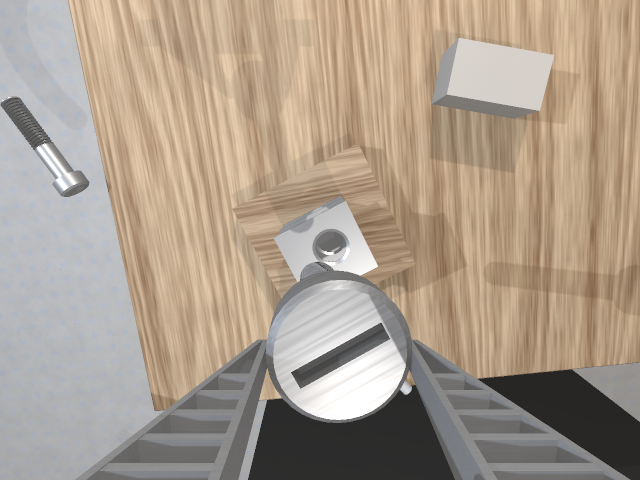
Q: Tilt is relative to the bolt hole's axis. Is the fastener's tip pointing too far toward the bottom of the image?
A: Yes
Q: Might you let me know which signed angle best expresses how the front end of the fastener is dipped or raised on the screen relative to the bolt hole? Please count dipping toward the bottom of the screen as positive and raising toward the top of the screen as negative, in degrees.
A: +5°
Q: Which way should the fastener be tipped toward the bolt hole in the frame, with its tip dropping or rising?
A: rising
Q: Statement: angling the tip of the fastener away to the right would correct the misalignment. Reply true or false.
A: true
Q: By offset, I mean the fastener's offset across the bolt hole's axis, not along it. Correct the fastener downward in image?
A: No
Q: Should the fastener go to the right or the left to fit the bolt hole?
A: It should go to the right.
